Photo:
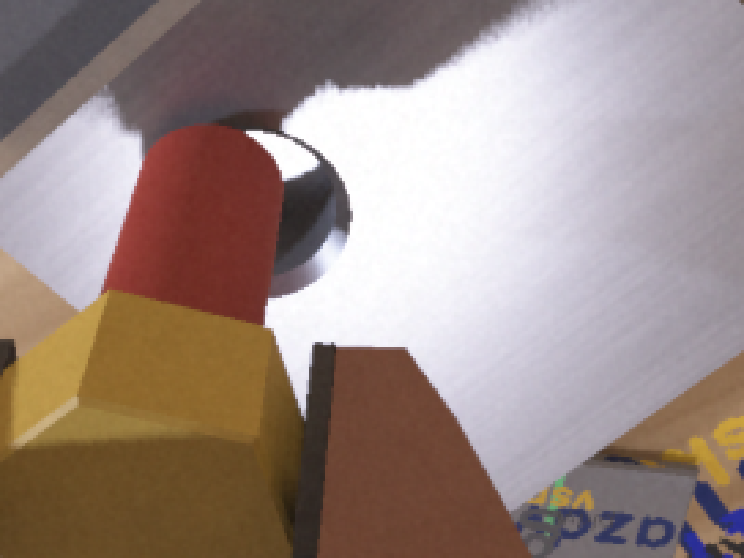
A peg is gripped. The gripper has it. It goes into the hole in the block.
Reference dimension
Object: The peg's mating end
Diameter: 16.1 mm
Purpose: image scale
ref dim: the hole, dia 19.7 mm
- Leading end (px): [212, 183]
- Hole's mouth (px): [250, 216]
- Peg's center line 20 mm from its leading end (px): [181, 313]
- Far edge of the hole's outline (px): [235, 286]
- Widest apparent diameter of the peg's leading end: 145 px
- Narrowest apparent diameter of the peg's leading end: 115 px
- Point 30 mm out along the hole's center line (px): [218, 403]
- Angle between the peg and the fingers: 0°
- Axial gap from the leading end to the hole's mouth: 2 mm
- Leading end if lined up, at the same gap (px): [248, 225]
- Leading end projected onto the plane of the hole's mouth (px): [214, 174]

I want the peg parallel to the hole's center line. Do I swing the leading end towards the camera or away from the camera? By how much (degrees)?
6° away

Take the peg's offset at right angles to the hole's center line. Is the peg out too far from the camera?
No
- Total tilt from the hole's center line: 6°
